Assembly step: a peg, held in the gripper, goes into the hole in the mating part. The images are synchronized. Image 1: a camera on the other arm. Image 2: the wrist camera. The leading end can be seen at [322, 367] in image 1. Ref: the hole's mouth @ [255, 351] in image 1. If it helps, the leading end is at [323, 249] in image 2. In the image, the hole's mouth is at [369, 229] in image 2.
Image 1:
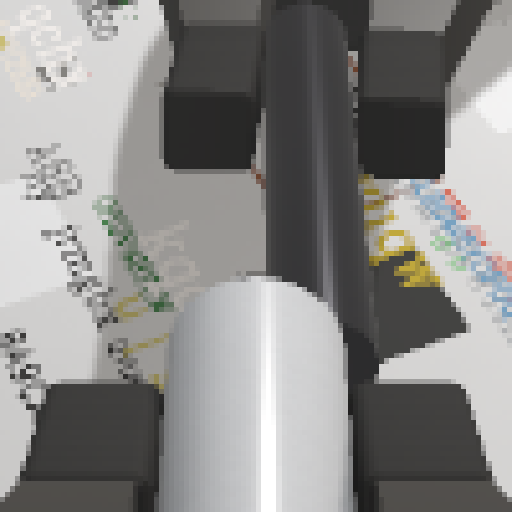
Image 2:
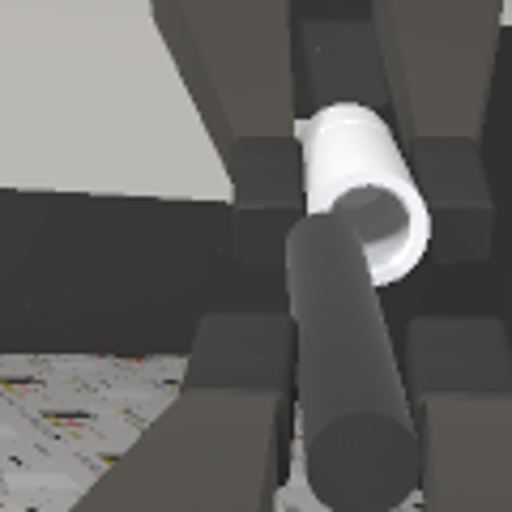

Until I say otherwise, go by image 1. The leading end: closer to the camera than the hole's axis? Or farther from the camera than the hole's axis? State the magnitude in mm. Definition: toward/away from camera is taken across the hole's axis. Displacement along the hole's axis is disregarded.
2.5 mm farther
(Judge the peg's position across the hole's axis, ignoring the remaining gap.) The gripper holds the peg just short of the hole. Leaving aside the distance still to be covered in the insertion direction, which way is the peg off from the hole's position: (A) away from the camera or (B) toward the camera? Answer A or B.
A
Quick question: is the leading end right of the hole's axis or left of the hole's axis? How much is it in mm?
5.7 mm right
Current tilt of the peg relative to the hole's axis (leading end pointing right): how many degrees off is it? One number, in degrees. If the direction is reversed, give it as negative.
0
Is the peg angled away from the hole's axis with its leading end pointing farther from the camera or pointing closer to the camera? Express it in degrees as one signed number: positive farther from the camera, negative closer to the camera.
0
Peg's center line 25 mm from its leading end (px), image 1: [314, 218]
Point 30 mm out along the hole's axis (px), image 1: [255, 177]
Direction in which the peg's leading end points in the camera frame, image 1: [0.00, 0.63, -0.78]
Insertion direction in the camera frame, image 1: [0.00, 0.63, -0.78]
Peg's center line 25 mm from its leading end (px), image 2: [335, 311]
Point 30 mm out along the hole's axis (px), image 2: [391, 302]
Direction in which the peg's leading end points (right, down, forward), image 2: [-0.06, -0.34, 0.94]
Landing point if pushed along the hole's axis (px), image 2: [323, 247]
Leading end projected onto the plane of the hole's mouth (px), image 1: [323, 374]
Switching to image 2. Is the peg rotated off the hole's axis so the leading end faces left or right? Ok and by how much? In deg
0°
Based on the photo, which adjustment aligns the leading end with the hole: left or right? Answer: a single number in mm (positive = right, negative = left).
6.2
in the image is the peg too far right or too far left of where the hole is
too far left
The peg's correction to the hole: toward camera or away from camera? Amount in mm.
Toward camera, 0.9 mm.
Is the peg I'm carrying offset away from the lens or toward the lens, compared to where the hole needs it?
It's offset away from the lens.
